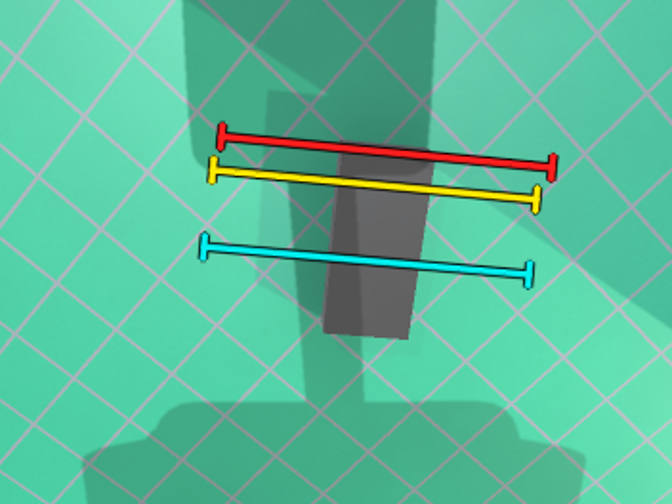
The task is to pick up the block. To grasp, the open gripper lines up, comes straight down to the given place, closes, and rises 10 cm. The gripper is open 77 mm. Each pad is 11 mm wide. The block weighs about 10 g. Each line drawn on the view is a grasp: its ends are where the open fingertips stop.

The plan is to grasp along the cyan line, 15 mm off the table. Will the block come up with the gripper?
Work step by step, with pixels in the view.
Open fingertips: (204, 246) and (528, 274)
Way in: clear.
Between the pads: nothing. They close 3 mm short of it.
Answer: No.
